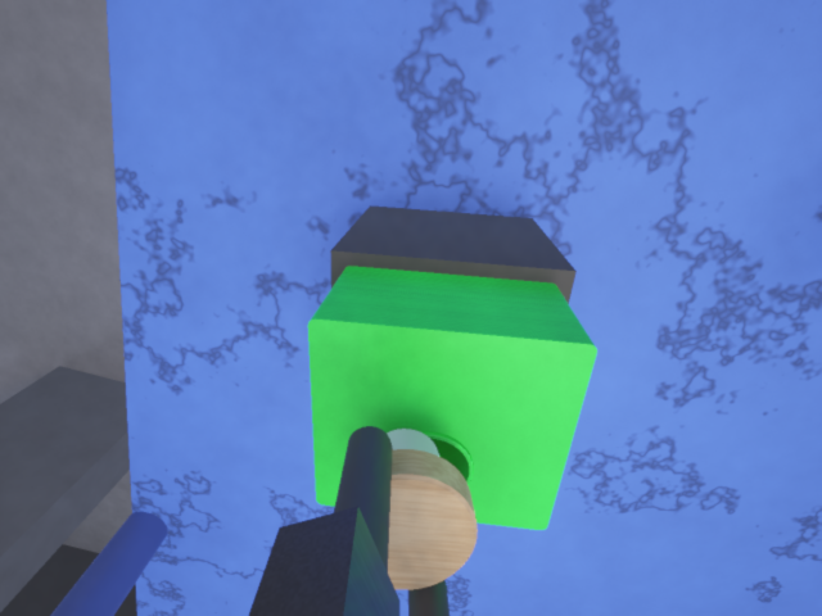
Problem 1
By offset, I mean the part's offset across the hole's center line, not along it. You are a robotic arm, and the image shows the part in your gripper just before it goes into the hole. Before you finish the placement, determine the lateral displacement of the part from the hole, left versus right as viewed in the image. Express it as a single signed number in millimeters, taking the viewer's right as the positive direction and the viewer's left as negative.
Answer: -9.8 mm

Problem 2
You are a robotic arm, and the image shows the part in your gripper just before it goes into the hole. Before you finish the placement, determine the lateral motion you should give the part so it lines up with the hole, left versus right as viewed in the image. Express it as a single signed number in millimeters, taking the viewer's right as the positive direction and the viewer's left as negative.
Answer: +9.8 mm

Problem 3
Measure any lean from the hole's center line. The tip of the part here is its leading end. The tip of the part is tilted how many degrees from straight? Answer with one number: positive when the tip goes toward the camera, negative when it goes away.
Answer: -7°

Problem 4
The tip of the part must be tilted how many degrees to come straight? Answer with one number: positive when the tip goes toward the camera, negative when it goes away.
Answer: +7°

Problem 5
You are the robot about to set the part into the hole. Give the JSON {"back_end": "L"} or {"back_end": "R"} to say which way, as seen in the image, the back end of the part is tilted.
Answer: {"back_end": "R"}

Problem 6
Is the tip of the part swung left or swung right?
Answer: It's swung left.

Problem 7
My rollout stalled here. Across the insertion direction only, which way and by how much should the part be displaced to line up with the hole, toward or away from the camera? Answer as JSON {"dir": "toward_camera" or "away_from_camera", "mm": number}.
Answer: {"dir": "away_from_camera", "mm": 8.3}

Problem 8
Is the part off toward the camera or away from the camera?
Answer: toward the camera

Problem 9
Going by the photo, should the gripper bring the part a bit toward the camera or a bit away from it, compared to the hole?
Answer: A bit away from the camera, 8.3 mm.
